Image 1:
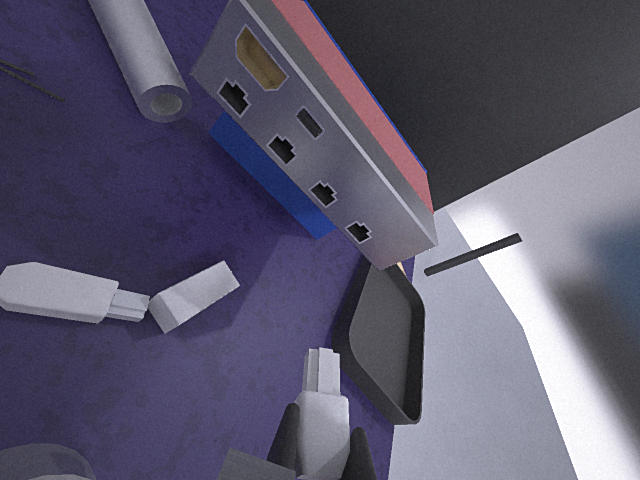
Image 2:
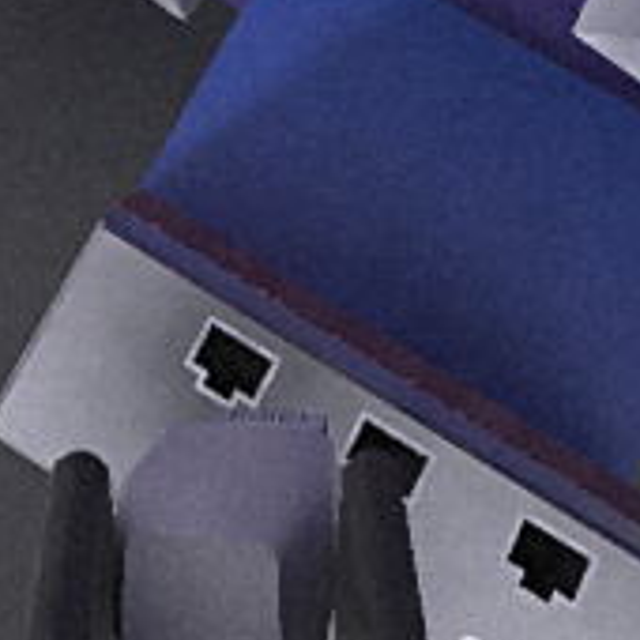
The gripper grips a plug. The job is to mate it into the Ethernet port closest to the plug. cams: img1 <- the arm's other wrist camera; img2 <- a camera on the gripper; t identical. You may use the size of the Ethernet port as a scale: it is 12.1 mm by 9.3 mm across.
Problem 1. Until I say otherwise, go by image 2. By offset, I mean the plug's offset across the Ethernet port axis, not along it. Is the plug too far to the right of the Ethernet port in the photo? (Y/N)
Y
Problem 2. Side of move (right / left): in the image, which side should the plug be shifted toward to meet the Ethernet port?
Left
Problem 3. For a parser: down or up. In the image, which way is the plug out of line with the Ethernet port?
up
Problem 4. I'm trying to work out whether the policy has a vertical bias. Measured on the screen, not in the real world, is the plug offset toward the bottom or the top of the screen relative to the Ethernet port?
Top
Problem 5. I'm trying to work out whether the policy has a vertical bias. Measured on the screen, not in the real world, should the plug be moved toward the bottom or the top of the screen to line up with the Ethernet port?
Bottom
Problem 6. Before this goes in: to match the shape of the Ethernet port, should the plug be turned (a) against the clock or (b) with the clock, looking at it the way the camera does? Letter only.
b
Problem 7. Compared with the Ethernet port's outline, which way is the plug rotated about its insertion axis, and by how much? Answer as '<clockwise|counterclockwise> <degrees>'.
counterclockwise 30
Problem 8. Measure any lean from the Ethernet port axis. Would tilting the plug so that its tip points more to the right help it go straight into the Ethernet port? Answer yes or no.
no
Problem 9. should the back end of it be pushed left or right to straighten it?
right
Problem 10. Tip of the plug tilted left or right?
Right
